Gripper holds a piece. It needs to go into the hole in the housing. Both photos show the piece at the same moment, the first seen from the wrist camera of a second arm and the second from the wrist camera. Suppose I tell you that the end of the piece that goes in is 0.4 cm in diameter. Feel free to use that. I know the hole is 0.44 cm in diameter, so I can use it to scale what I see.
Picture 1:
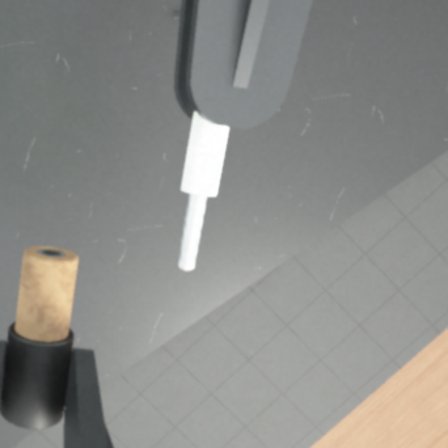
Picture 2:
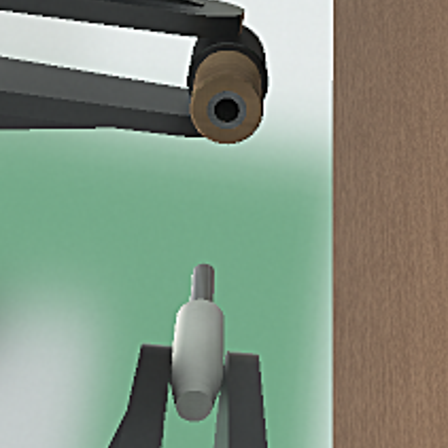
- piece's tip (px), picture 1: (184, 268)
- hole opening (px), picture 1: (51, 253)
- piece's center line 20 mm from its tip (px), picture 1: (200, 183)
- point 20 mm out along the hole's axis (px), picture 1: (62, 166)
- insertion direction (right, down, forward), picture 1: [-0.13, 0.97, 0.21]
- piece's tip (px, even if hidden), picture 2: (204, 271)
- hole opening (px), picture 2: (226, 110)
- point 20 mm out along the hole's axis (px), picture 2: (225, 146)
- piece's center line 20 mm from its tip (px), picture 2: (199, 326)
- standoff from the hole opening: 0.1 mm
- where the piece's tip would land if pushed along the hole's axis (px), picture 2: (204, 271)
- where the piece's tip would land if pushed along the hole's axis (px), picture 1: (184, 269)
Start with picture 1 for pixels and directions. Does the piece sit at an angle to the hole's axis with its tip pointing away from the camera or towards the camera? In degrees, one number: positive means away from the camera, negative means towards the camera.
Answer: 0
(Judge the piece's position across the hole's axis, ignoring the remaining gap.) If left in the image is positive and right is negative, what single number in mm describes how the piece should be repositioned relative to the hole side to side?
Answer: +30.9 mm
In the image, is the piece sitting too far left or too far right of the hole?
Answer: Right
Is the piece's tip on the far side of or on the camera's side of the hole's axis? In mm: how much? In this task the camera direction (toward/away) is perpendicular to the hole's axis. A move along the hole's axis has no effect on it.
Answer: 4.1 mm to the far side
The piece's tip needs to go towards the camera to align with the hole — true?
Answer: yes
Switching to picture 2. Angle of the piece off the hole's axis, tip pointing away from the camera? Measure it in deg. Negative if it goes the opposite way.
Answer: 0
